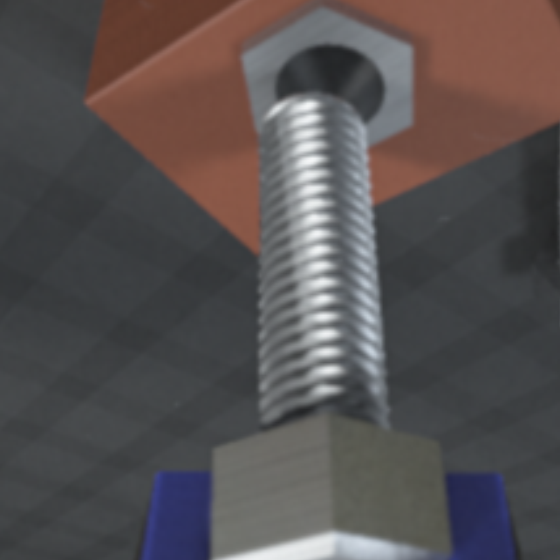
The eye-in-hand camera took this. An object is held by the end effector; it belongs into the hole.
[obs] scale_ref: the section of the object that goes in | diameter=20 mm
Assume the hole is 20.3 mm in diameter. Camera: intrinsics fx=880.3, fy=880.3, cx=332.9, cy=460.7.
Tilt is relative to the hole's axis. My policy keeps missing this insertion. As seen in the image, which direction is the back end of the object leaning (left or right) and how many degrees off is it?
Right, 3 degrees
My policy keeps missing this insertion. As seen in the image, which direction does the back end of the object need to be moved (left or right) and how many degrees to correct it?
Left, 3 degrees
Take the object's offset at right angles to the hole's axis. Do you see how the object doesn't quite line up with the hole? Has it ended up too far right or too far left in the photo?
It's ended up too far left.
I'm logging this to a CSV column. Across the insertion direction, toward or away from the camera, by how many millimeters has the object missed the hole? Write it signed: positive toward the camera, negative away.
-3.2
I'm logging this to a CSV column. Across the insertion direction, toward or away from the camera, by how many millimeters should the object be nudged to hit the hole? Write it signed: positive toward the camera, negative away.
3.2
